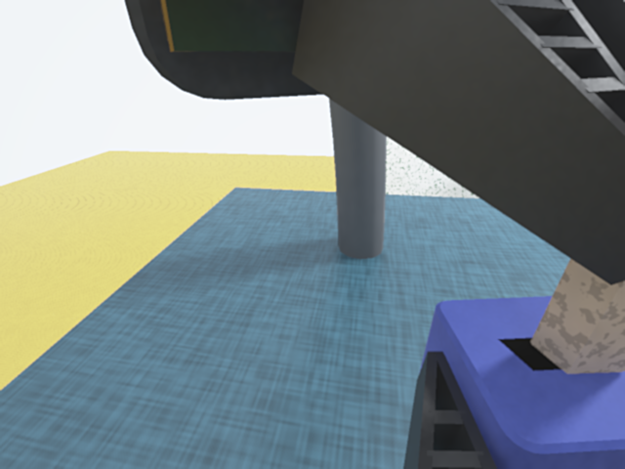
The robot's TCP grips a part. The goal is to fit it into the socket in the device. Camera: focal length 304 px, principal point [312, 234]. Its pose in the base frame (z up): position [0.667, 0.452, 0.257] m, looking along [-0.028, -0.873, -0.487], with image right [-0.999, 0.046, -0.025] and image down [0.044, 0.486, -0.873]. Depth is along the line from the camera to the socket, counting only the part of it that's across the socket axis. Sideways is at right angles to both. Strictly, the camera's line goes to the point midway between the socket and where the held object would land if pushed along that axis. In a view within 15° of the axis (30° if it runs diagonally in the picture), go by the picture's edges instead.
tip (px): [579, 357]
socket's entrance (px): [547, 352]
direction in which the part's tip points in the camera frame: [0.01, 0.87, 0.49]
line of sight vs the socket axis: 51 deg
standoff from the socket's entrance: 0 mm
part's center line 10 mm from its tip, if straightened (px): [607, 312]
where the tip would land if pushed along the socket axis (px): [579, 357]
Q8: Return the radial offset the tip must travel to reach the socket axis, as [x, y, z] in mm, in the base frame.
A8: [4.5, -1.3, 0.1]
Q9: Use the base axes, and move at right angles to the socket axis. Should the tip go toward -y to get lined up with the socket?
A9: yes
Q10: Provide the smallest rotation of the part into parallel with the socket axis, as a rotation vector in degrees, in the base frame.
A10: [0, 0, 0]
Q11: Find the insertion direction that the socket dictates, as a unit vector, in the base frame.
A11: [0.01, 0.00, -1.00]
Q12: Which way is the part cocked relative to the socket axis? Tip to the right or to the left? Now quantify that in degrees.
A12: 0 deg
